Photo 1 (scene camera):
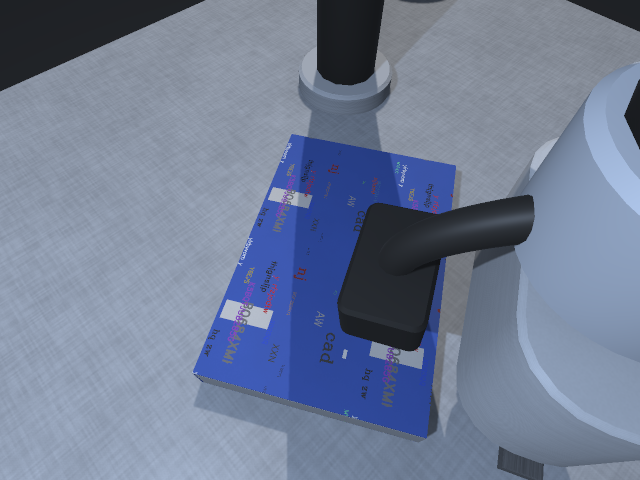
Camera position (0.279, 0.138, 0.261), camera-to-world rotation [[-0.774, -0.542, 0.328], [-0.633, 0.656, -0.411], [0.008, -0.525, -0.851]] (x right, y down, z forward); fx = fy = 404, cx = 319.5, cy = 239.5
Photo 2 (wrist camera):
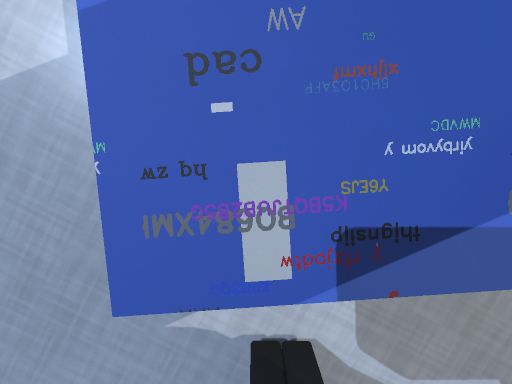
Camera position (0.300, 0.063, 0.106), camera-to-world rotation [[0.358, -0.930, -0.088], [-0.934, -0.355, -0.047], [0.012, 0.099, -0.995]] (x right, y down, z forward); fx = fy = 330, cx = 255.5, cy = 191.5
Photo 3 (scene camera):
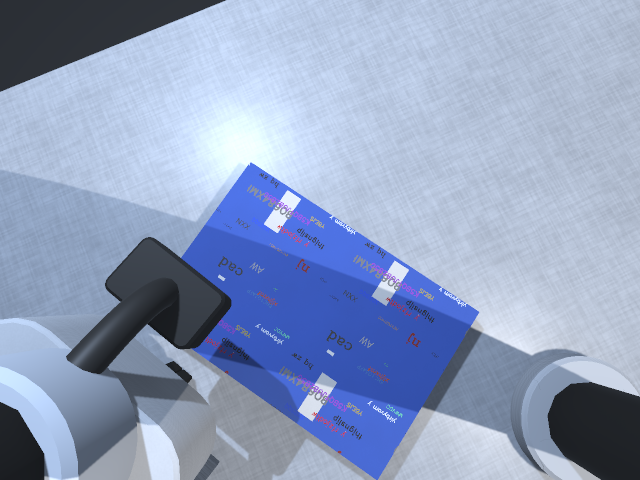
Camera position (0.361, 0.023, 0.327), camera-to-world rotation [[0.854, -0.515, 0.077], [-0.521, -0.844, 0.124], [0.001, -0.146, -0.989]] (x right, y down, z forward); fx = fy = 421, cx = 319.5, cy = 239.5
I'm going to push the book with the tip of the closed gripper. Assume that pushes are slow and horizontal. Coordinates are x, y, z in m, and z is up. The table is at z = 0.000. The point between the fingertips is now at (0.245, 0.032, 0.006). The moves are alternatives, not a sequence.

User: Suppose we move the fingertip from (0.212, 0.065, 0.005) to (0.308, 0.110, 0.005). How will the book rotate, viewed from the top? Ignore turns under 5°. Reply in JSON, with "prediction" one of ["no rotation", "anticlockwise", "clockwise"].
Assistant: {"prediction": "clockwise"}

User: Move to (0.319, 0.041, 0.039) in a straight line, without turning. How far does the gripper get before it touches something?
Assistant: About 0.022 m

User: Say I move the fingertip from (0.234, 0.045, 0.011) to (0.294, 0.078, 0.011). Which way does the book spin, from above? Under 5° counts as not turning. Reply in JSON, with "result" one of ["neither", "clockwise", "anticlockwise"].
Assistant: {"result": "clockwise"}

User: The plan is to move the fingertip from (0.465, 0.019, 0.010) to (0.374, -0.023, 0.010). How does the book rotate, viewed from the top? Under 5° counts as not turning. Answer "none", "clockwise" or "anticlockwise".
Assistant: clockwise

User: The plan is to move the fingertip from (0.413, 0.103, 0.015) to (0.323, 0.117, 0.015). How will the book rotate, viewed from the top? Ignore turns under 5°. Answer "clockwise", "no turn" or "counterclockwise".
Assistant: counterclockwise

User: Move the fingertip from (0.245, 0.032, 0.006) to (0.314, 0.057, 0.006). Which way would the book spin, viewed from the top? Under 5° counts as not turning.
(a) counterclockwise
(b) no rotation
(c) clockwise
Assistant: c

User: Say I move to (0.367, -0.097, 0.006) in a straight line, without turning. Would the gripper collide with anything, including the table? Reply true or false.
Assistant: true

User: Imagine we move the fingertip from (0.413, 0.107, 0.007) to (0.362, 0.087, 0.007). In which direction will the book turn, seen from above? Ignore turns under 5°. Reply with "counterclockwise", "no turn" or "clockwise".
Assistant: counterclockwise

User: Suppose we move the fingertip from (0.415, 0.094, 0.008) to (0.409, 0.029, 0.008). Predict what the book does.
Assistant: It slides, and turns clockwise by about 10° (seen from above).

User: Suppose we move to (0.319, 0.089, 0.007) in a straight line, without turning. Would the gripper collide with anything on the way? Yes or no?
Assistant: Yes

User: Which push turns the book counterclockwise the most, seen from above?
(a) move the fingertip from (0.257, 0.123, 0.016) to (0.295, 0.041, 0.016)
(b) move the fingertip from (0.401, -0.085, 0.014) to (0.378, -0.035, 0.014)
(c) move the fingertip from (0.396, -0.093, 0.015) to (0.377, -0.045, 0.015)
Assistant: (a)
